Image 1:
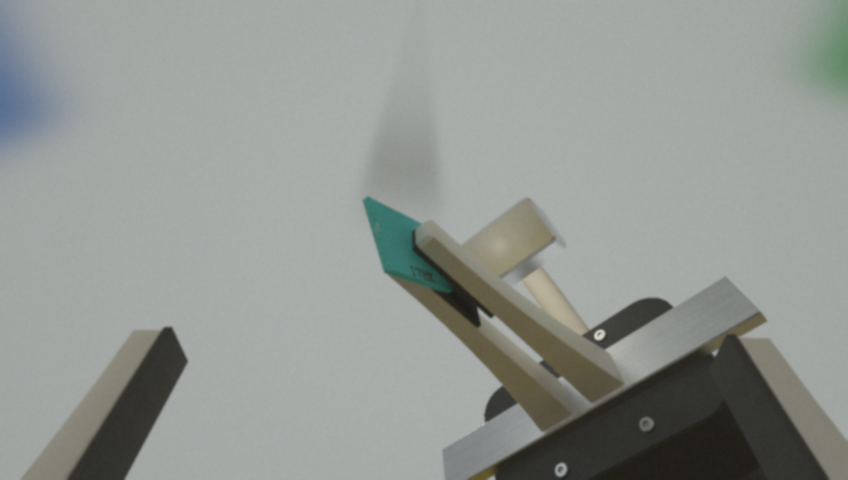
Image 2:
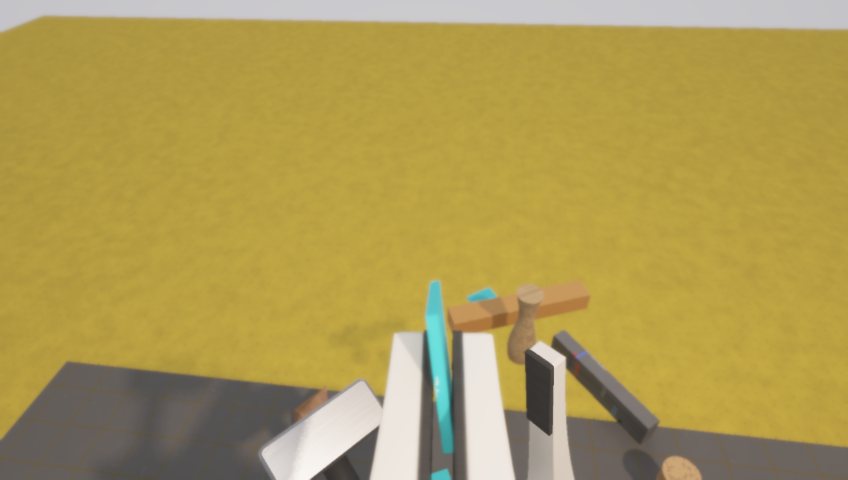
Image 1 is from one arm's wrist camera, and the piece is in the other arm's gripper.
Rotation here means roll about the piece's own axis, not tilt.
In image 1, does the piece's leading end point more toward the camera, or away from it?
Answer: toward
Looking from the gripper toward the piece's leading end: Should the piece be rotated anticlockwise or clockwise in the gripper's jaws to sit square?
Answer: clockwise
